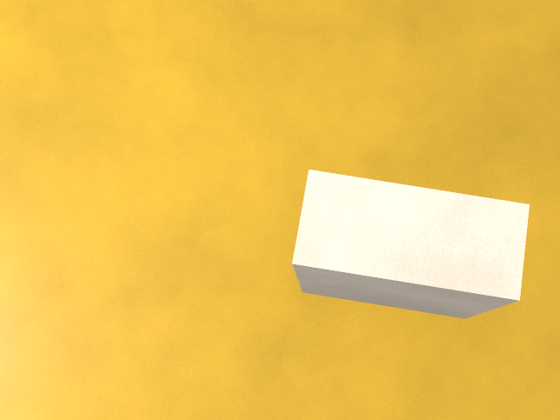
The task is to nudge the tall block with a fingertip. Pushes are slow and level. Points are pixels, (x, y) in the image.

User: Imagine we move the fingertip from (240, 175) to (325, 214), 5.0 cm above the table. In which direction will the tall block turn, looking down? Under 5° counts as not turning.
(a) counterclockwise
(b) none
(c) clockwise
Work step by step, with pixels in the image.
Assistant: In the image, it goes mostly right.
The center of mass is at (398, 255). Projected to the push's height, it's at (401, 250).
The push's line passes through the center of mass.
Pushing right, through the center of mass, slides it with almost no turn.
Answer: b
